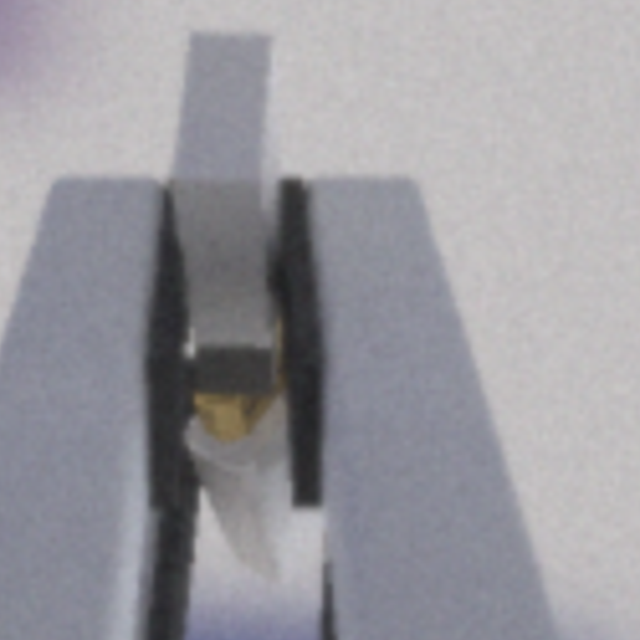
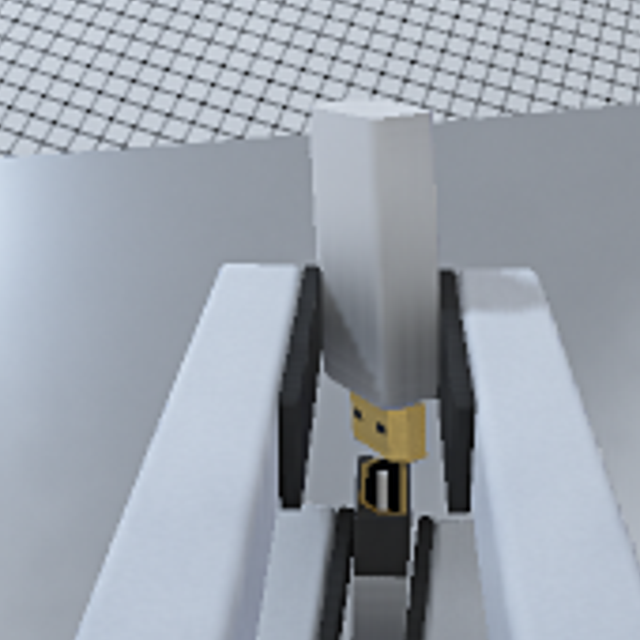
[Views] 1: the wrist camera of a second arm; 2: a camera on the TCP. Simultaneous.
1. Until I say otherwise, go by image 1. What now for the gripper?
Tilt the held plug's tail end 5° left and 4° towards the camera, pivoting on its tip. Turn it 31° clockwise, as seen from its tail end. Then push it straight in.
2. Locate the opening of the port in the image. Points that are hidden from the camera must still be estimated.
(243, 328)
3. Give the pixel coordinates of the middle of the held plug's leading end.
(246, 359)
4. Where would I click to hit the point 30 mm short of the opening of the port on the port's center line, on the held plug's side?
(254, 460)
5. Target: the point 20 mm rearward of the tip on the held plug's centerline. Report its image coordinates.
(268, 435)
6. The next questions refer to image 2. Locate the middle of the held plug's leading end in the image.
(385, 445)
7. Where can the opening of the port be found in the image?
(383, 484)
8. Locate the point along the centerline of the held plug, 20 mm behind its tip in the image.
(378, 309)
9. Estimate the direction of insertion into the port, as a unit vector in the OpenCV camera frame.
[-0.04, 0.99, 0.15]
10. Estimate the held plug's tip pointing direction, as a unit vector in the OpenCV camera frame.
[0.04, 1.00, 0.08]
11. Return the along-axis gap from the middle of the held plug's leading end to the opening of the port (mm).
6.3
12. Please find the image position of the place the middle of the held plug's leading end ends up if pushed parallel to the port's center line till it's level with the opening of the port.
(383, 484)
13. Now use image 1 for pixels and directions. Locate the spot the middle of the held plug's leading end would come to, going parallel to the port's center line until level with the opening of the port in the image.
(243, 328)
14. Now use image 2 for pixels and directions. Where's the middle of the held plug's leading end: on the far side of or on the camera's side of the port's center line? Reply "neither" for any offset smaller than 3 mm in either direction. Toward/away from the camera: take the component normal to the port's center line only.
neither
